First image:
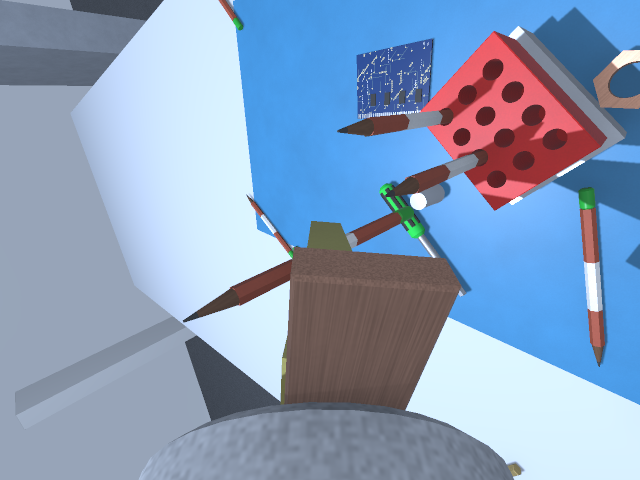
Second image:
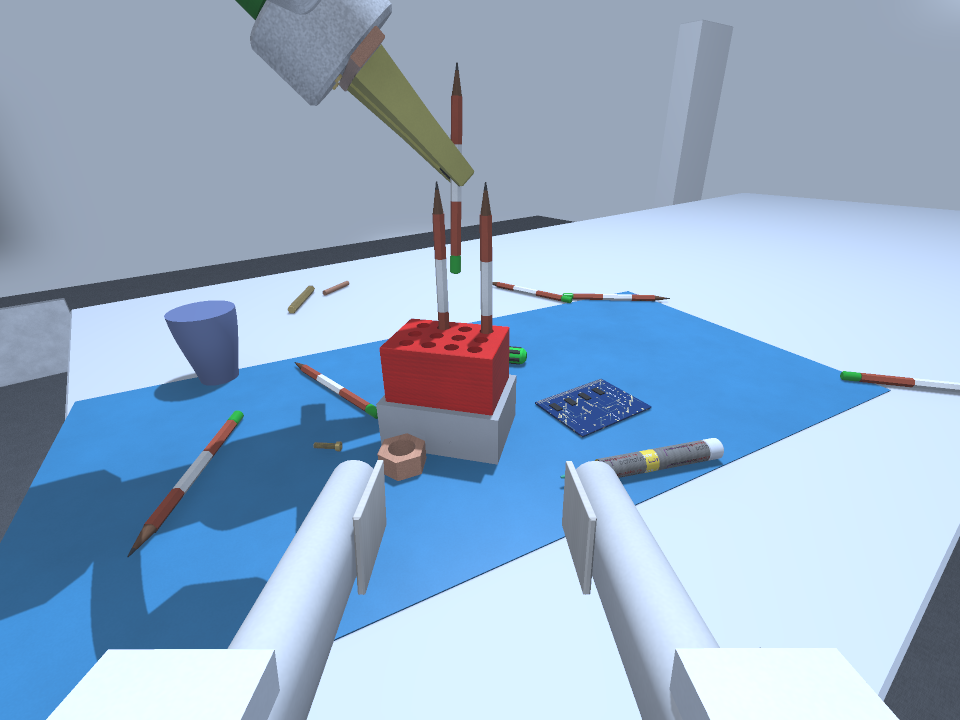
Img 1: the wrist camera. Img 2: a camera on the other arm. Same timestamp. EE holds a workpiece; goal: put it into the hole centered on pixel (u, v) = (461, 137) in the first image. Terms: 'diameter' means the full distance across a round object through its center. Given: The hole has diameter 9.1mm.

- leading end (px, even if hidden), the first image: (409, 211)
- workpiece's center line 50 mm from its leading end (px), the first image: (348, 241)
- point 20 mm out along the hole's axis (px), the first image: (445, 141)
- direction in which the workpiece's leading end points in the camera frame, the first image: [0.73, -0.33, 0.60]
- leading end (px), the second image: (455, 273)
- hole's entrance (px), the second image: (465, 329)
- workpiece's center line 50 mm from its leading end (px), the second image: (456, 196)
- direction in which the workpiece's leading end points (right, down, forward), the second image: [-0.03, 0.92, 0.39]
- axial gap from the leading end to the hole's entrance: 26.1 mm
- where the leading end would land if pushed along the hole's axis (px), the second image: (456, 308)
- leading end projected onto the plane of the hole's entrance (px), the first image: (430, 200)

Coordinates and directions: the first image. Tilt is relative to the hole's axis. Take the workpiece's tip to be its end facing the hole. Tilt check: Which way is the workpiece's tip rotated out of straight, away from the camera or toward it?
The tip is rotated 4° toward the camera.

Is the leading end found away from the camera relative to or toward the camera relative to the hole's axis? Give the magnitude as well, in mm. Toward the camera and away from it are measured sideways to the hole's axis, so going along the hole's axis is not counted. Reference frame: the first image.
away, 29.3 mm

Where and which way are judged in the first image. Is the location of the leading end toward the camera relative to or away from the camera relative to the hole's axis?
away

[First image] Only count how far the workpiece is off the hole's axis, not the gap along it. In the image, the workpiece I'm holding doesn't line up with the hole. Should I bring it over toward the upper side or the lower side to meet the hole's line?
upper

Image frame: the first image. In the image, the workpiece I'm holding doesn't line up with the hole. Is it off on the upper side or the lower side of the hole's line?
lower
